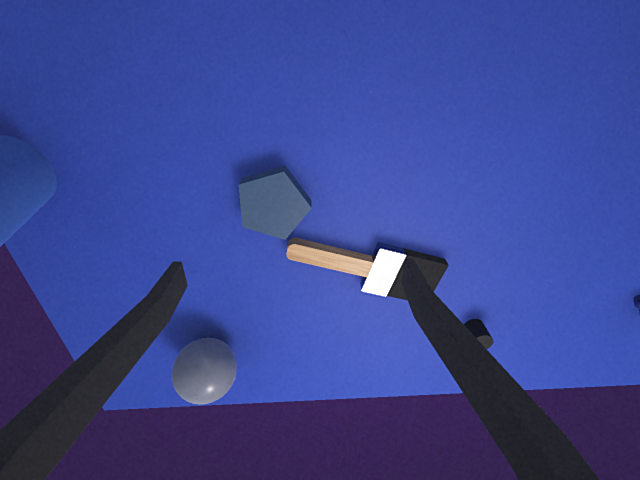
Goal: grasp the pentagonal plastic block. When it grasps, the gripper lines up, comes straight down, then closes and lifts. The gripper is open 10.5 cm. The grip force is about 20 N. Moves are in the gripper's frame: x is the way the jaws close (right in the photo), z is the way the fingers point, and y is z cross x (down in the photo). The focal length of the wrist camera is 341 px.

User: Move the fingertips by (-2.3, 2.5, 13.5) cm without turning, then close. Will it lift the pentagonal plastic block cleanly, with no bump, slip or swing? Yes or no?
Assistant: Yes

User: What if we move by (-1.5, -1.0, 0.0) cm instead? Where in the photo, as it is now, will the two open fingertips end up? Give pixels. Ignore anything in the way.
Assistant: (147, 256) and (372, 254)

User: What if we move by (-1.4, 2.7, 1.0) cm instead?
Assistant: (175, 304) and (367, 301)
